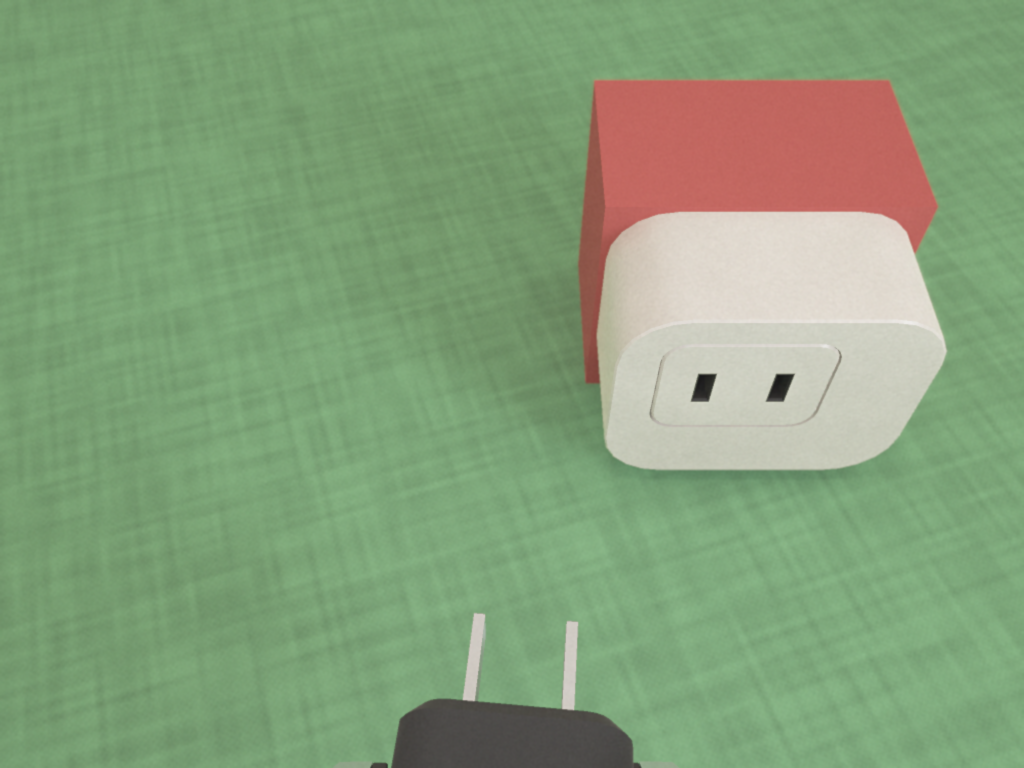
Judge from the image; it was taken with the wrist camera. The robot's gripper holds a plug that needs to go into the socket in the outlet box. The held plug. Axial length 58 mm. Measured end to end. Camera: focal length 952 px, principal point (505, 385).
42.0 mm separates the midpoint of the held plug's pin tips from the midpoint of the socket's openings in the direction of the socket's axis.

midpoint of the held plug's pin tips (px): (525, 627)
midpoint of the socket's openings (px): (741, 387)
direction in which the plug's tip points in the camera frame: [0.09, -0.71, 0.70]
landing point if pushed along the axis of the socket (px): (522, 384)
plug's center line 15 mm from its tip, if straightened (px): (527, 737)
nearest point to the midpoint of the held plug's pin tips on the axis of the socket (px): (785, 630)
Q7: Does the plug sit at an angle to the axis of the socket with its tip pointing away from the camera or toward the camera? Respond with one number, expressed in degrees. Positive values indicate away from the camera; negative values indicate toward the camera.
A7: 9
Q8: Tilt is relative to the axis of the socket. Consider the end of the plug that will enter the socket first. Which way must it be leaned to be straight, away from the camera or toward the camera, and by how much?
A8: Toward the camera, 9°
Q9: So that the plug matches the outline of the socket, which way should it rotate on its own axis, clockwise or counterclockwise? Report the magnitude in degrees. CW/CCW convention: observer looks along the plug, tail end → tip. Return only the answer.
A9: 0°
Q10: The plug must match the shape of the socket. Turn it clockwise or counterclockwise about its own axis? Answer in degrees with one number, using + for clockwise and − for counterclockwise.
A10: 0
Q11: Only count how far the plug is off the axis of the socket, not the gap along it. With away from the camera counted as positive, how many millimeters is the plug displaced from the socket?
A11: -7 mm
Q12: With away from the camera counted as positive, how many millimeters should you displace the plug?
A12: 7 mm
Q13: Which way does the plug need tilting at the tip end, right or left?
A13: Left
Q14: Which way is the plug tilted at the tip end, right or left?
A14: Right
